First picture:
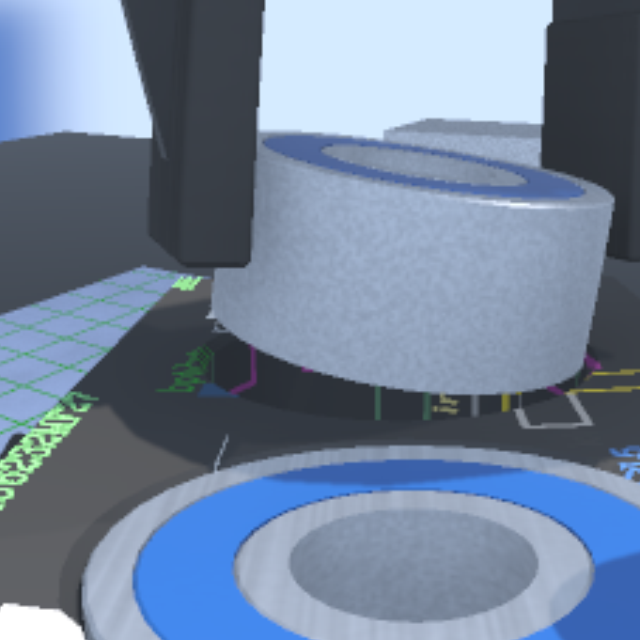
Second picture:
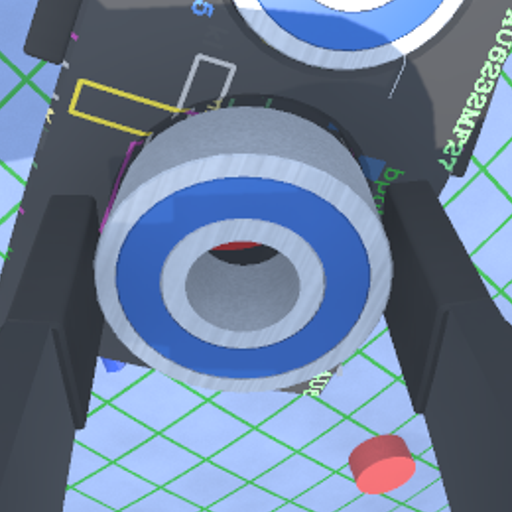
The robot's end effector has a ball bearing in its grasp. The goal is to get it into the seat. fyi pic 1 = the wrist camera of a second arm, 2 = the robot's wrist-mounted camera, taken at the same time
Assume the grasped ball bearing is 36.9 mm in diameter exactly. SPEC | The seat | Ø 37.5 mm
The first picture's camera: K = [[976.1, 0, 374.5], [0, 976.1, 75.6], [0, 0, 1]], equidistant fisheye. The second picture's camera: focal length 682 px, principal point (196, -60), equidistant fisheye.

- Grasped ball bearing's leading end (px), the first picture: (398, 324)
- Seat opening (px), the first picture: (397, 353)
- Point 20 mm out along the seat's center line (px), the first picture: (397, 152)
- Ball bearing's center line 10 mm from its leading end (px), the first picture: (414, 226)
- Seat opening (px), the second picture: (243, 214)
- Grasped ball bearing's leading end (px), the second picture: (244, 225)
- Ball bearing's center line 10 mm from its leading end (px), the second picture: (243, 262)
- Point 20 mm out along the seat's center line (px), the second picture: (261, 301)
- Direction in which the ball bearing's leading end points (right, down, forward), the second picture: [0.07, -0.10, 0.99]
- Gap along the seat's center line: 3 mm
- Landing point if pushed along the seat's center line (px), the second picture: (242, 214)
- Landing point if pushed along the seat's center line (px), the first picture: (398, 353)
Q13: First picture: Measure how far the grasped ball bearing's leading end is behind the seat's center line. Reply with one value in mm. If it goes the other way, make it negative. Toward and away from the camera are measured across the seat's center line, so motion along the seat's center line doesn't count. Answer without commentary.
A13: 0
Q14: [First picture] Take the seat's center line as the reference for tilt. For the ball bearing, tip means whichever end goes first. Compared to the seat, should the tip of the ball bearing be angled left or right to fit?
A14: Right.
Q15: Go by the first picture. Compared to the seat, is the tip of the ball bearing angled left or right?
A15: Left.
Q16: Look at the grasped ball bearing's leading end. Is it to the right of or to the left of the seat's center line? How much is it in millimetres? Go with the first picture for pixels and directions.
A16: 0 mm
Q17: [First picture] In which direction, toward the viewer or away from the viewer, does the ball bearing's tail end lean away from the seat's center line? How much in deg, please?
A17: 2 deg toward
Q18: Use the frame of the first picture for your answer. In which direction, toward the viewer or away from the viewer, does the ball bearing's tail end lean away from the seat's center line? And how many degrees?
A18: 2 deg toward
